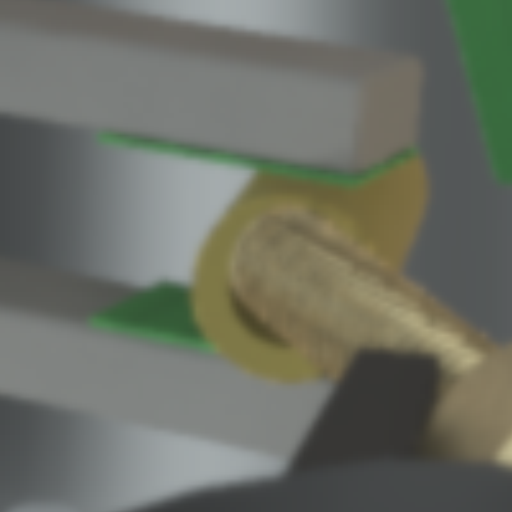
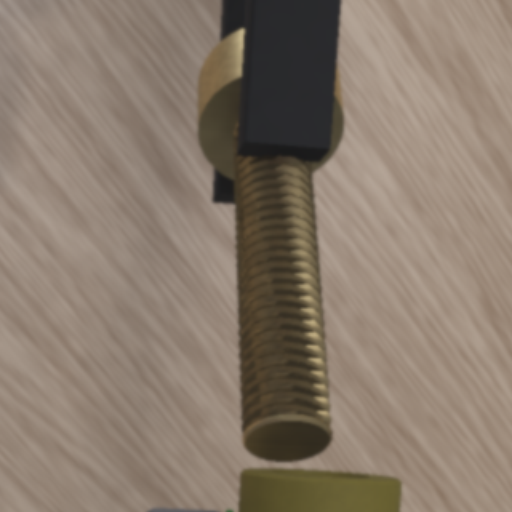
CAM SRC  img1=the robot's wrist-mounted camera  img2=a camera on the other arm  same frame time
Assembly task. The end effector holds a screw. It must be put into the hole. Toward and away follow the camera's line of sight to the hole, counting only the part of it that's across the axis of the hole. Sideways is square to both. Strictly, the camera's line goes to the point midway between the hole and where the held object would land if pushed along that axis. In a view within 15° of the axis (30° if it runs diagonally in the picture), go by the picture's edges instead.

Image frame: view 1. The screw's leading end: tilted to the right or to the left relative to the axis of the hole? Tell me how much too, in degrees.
left, 28.1°

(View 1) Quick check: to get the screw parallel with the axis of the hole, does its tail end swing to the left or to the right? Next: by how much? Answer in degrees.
left, 28.1°

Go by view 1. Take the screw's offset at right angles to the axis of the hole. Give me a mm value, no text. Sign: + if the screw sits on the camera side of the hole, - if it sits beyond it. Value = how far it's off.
4.1

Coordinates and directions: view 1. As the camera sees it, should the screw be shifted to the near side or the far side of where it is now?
the far side
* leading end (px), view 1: (283, 259)
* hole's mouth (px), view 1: (287, 290)
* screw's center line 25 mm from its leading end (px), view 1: (382, 340)
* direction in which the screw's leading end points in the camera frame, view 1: [-0.46, -0.19, 0.87]
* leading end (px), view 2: (287, 442)
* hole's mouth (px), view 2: (320, 473)
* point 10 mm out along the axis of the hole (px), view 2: (325, 396)
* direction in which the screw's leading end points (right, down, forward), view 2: [0.00, 0.89, -0.46]
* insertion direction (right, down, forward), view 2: [-0.05, 1.00, 0.07]
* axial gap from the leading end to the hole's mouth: 3.8 mm
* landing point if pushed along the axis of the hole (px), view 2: (285, 472)
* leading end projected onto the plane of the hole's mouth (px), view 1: (289, 248)

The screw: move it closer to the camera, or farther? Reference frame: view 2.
Farther
